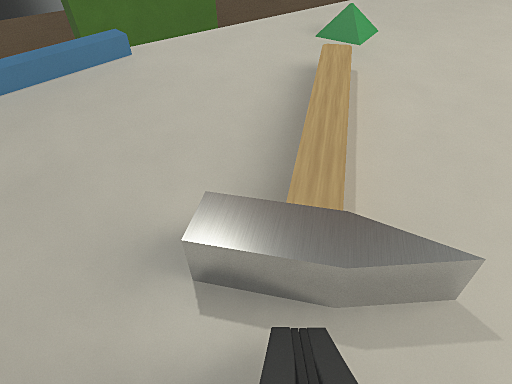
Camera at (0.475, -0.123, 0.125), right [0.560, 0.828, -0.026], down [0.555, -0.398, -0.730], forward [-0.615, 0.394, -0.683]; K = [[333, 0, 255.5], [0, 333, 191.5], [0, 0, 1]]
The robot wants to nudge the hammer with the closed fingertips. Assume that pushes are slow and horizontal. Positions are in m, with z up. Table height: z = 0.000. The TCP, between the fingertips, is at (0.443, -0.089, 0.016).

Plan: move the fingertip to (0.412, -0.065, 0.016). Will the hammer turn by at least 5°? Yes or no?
No

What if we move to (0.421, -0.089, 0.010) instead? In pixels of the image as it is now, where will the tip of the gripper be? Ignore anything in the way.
(259, 299)

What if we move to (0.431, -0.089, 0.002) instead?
(275, 330)

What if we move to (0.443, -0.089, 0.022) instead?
(299, 334)
